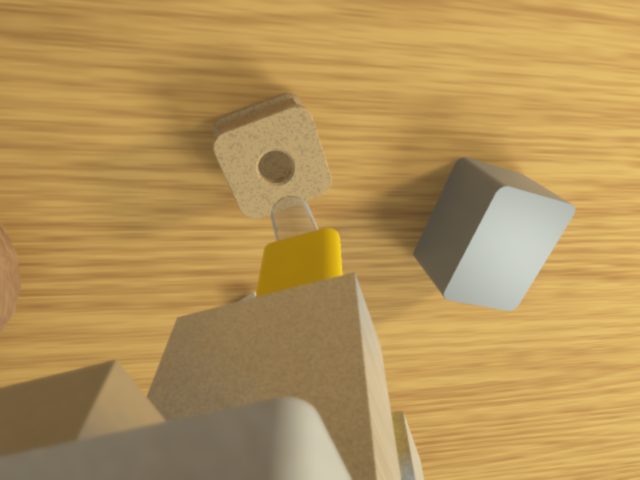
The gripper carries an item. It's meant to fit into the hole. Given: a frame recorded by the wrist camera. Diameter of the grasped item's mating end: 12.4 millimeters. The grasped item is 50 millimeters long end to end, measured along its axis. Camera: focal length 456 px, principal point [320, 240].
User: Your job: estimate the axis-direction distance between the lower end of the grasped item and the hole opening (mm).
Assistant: 41.4
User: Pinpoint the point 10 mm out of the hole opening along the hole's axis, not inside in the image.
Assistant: [278, 177]
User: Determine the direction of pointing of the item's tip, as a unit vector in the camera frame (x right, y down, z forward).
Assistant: [-0.19, -0.47, 0.86]
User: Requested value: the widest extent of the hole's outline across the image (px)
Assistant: 34
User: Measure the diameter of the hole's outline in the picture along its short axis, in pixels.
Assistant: 32
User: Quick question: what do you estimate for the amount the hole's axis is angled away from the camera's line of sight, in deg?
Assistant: 21
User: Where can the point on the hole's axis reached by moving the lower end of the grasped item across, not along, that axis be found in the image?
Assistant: [290, 213]
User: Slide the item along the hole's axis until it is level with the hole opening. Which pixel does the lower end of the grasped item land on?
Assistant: [275, 168]
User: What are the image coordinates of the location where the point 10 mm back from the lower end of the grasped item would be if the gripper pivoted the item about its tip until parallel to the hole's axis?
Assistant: [294, 227]
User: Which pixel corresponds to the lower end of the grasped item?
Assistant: [290, 213]
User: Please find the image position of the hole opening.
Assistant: [275, 168]
